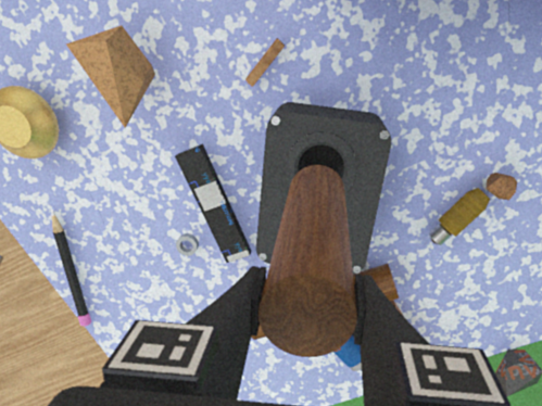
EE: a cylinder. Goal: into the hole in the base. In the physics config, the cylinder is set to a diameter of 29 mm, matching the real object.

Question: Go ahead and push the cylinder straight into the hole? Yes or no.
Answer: No. Shift the cylinder 1.3 mm to the right and 1.8 mm toward the bottom of the picture. Then slide it straight in.
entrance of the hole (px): (320, 169)
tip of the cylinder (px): (316, 192)
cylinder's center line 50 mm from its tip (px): (314, 227)
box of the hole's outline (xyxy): [297, 145, 344, 192]
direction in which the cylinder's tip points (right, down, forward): [0.08, -0.47, 0.88]
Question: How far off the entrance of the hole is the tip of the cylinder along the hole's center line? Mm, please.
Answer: Can't tell exactly when looking along the axis: probably 33 to 65 mm. A side view would settle it.
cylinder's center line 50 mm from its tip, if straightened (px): (314, 227)
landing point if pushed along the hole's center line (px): (318, 166)
